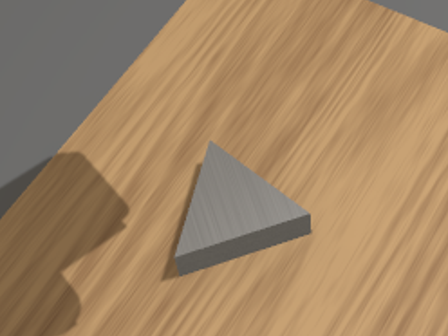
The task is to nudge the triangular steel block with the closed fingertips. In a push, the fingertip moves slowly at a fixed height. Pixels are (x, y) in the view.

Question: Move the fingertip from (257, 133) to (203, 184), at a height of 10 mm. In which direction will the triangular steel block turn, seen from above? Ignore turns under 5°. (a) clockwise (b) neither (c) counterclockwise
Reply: c
